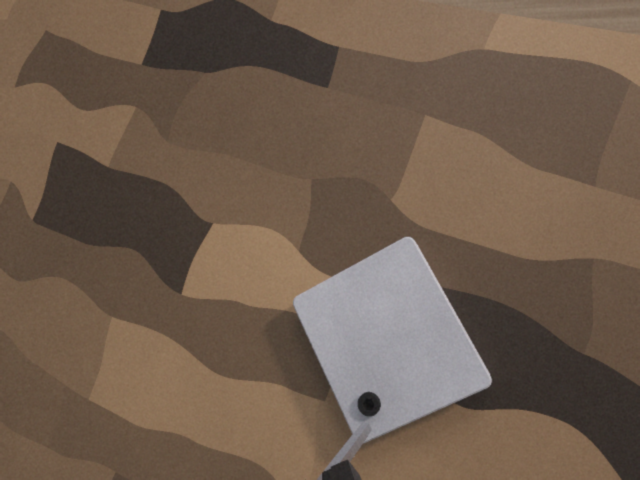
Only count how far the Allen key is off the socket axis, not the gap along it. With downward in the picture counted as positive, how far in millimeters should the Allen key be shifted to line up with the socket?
+2.4 mm
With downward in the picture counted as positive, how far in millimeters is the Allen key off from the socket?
-2.4 mm
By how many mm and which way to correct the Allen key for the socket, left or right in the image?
7.4 mm left
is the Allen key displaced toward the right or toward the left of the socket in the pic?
toward the right
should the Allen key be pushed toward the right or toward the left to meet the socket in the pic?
toward the left
